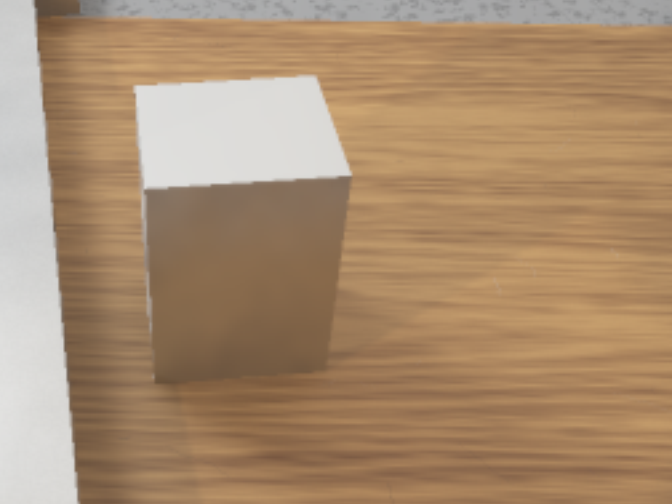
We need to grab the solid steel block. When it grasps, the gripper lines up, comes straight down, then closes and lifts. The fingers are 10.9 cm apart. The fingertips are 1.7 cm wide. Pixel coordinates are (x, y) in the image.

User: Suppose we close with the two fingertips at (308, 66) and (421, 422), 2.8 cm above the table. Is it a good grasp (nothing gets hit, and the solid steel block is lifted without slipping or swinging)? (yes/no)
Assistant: yes
